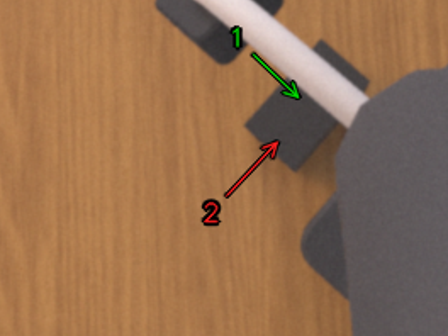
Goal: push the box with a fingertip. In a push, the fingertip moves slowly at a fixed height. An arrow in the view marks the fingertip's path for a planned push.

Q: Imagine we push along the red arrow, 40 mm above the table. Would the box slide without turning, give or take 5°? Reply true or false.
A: true
